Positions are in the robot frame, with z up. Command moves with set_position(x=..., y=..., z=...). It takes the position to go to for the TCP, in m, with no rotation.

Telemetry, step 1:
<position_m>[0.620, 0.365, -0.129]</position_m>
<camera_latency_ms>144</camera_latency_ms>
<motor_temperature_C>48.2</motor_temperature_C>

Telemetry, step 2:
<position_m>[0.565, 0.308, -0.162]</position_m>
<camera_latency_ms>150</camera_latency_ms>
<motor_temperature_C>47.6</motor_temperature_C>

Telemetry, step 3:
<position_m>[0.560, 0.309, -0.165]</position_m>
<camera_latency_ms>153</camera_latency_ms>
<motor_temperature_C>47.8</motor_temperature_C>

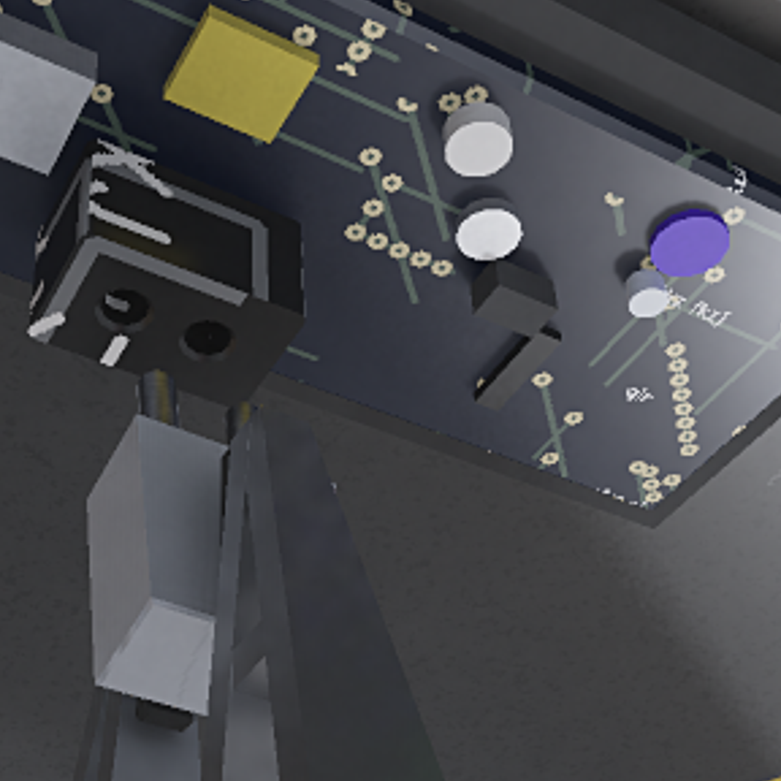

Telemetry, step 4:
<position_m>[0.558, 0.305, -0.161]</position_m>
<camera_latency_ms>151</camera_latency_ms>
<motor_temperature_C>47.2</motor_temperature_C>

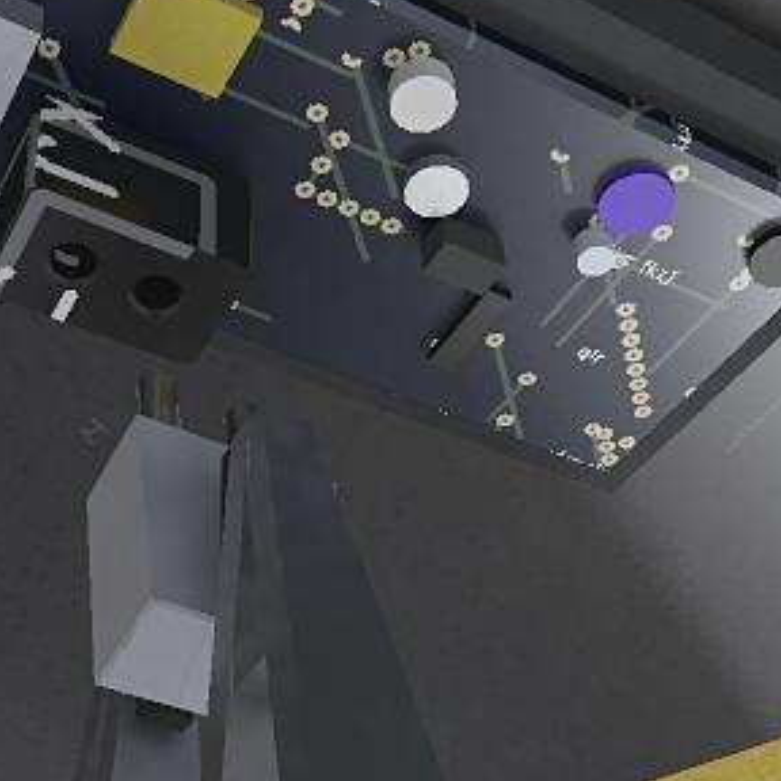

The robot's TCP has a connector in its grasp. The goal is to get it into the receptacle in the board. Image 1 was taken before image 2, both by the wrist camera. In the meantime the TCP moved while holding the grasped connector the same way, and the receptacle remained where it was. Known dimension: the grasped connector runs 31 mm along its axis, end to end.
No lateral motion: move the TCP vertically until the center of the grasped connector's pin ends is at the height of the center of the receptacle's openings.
set_position(x=0.558, y=0.305, z=-0.176)
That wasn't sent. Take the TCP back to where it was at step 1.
set_position(x=0.620, y=0.365, z=-0.129)
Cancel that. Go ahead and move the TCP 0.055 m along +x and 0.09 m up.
set_position(x=0.613, y=0.305, z=-0.071)
